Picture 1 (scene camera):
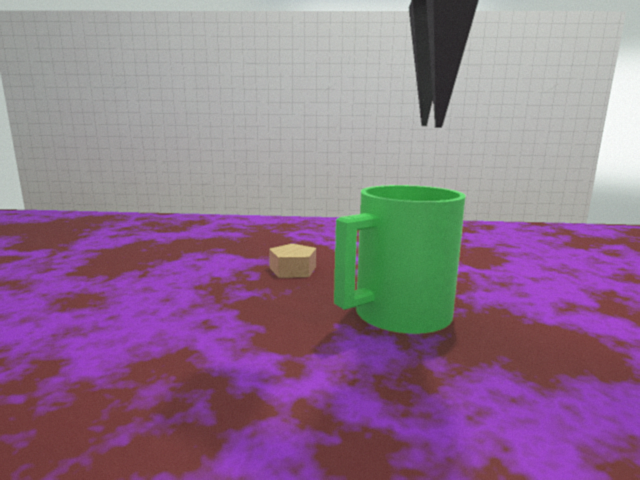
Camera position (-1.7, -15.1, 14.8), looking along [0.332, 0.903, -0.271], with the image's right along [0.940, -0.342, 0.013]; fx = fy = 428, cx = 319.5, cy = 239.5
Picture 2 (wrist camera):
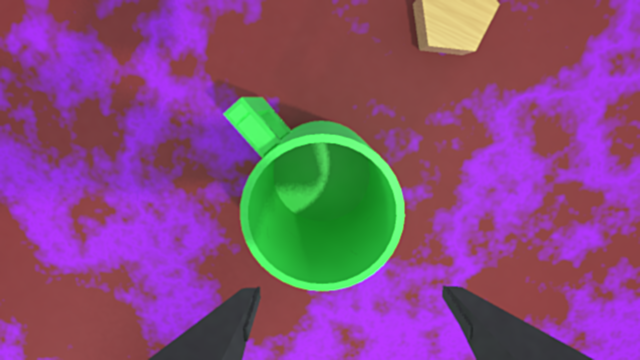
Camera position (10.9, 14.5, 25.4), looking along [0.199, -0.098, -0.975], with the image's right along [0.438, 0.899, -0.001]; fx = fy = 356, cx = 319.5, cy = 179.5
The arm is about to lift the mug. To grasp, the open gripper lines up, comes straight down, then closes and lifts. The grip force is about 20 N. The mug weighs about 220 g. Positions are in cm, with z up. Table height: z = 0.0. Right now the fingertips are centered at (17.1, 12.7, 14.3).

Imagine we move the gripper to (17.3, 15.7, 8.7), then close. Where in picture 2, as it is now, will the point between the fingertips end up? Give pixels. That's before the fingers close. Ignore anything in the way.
(398, 210)

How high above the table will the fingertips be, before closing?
8.7 cm

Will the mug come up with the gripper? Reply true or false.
true

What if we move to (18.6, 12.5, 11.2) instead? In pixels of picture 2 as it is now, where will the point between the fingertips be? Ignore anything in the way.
(355, 283)

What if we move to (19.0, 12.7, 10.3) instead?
(361, 279)

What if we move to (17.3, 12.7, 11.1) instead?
(346, 255)

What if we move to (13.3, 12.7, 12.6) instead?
(303, 182)
